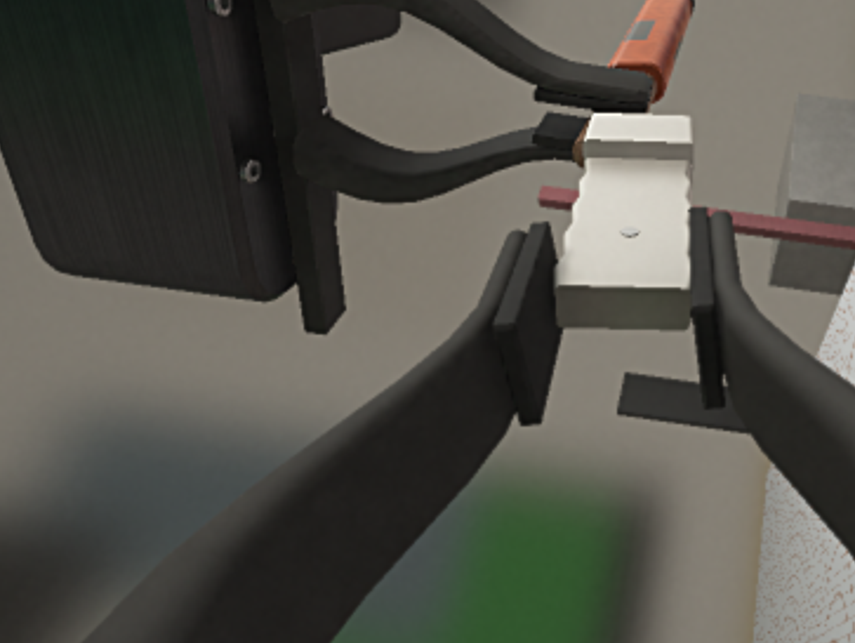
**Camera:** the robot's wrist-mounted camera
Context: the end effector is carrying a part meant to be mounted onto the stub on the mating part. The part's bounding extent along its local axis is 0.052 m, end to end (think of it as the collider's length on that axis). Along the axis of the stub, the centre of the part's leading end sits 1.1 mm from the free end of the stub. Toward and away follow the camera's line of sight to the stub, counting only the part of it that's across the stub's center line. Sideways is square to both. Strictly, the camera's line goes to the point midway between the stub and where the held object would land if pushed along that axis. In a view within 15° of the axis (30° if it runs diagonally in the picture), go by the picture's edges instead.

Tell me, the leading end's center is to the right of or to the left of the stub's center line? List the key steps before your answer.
Leading end at [641, 148], stub at [600, 157]
Gap along the axis ≈ 1.1 mm
Pushed straight on, it lands at [642, 145]
Its miss has a component of 35.0 px to the right
Scale that way ≈ 5.33 px/mm
Offset = 35.0 / 5.33 = 6.6 mm
=> right
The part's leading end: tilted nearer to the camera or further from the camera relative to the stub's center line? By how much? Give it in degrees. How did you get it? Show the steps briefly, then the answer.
Leading end at [641, 148]
50 mm back along its center line: [624, 298]
If it were straight, that would be at [587, 304]
The difference has a component of 18.2 px nearer to the camera
At about 6.4 px/mm, that's 18.2 / 6.4 = 2.8 mm
Its back end leans asin(2.8 / 50) = 3° that way, so its leading end points further from the camera
=> further, 3 deg
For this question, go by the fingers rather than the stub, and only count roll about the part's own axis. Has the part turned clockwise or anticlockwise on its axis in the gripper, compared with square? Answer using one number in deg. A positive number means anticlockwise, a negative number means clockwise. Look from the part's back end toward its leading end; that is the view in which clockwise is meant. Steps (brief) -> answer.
Across its leading end, its midline runs from [592, 146] to [691, 149]
Square in the fingers, that would run from [592, 153] to [691, 143]
So it's rolled about 8° clockwise
=> -8
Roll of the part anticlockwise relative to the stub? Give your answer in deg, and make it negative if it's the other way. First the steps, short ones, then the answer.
Across its leading end, its midline runs from [592, 146] to [691, 149]
Matched to the stub, that would run from [592, 150] to [691, 145]
So it's rolled about 5° clockwise
=> -5
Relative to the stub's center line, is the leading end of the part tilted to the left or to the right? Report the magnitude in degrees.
left, 5 deg
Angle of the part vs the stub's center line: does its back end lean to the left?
no
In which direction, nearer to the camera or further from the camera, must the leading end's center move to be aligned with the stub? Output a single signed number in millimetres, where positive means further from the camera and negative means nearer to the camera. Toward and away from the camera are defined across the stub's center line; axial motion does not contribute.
+5.7
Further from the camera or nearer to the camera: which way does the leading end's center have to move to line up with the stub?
further
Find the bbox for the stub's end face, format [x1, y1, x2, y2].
[579, 150, 621, 165]
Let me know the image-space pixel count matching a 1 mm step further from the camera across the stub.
4.7
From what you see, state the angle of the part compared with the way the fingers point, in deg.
0 deg
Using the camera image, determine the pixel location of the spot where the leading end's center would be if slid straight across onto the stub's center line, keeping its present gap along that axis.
[599, 160]
